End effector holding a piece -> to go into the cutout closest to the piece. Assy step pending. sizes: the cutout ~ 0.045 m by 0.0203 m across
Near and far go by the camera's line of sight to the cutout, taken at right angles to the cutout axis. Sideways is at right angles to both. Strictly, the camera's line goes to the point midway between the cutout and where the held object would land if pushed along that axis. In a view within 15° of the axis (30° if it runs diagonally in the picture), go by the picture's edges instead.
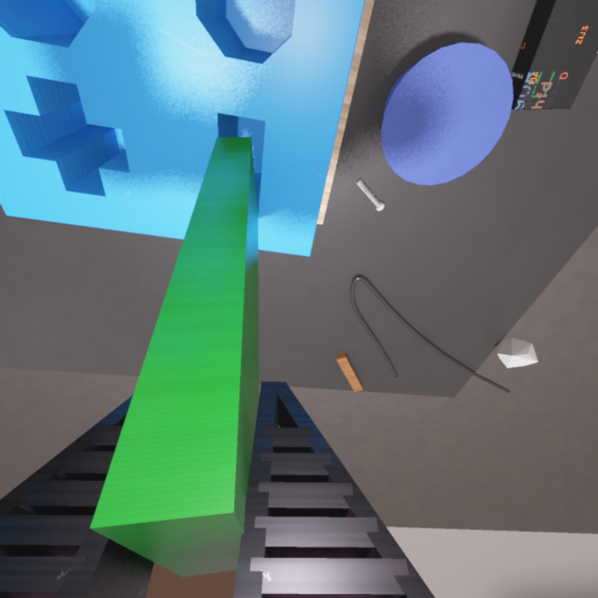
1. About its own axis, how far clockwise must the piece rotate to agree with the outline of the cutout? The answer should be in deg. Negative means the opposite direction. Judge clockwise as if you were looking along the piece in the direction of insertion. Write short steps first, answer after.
Across its tip, its midline runs from [223, 182] to [255, 182]
Matched to the cutout, that would run from [223, 180] to [255, 184]
So it's rolled about 8° counterclockwise
Answer: 8
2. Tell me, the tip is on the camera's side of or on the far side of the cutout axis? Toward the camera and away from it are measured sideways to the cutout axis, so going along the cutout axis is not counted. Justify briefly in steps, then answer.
Tip at [239, 182], cutout at [240, 170]
Gap along the axis ≈ 2.8 mm
Pushed straight in, it lands at [240, 180]
Its miss has a component of 8.7 px away from the camera
Scale that way ≈ 2.02 px/mm
Offset = 8.7 / 2.02 = 4.3 mm
Answer: Far side
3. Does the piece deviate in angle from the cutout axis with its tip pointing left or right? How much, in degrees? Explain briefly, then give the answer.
Tip at [239, 182]
50 mm back along its center line: [233, 238]
If it were straight, that would be at [218, 236]
The difference has a component of 14.4 px right
At about 2.92 px/mm, that's 14.4 / 2.92 = 4.9 mm
Its rear end leans asin(4.9 / 50) = 6° that way, so its tip points left
Answer: Left, 6°
